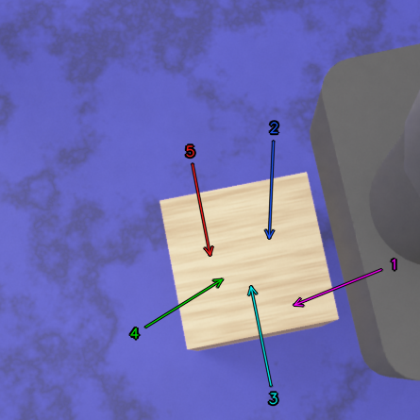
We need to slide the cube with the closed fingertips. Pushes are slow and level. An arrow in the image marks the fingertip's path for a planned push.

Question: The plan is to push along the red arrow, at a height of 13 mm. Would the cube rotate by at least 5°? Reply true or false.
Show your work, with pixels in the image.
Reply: The push goes from (192, 164) to (210, 254).
In the image, it goes mostly down.
The center of mass is at (247, 268). Projected to the push's height, it's at (247, 273).
The push's line passes left of the center of mass.
Pushing down, left of the center of mass, turns it counterclockwise.
Answer: true
